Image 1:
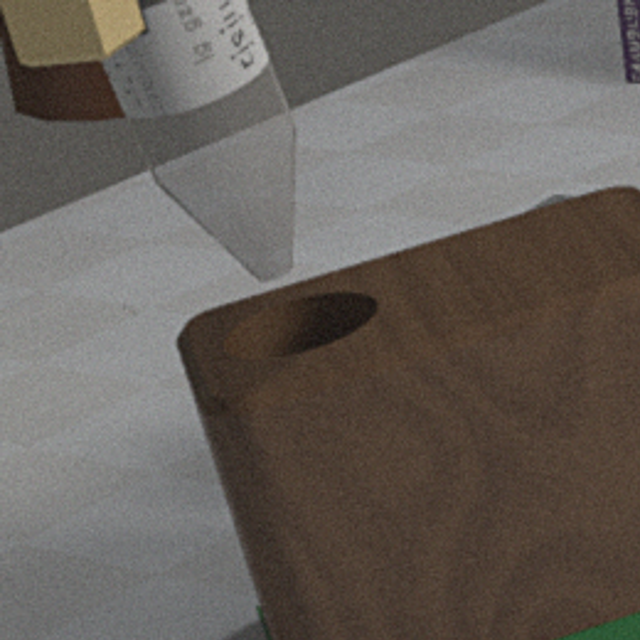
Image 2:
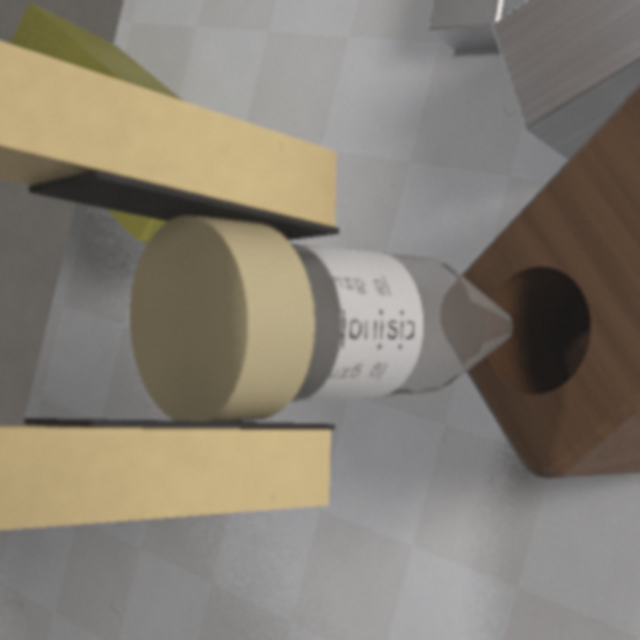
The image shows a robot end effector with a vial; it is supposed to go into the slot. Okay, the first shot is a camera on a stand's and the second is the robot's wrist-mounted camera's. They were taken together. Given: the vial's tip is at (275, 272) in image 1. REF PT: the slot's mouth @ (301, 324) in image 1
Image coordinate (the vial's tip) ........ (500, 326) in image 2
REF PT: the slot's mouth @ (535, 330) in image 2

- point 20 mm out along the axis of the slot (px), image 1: (264, 203)
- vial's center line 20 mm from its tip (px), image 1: (225, 154)
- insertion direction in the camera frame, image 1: [0.21, 0.87, 0.44]
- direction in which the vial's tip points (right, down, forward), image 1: [0.29, 0.83, 0.48]
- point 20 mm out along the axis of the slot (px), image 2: (470, 320)
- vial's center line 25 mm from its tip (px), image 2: (401, 325)
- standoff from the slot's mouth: 8.8 mm
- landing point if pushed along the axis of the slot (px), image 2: (527, 331)
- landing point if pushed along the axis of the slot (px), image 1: (291, 325)
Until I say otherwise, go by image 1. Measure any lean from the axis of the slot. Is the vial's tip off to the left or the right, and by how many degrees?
The right, 5°
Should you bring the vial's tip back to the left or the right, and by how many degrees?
The left, 5°
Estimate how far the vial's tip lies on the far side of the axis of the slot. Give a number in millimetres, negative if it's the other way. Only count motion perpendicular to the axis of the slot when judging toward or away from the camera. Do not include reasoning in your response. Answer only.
+1.0
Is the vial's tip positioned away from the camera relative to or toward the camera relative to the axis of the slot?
away
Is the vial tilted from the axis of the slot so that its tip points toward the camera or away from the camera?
away
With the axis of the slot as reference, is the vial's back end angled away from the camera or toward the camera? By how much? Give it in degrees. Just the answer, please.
toward, 2 deg
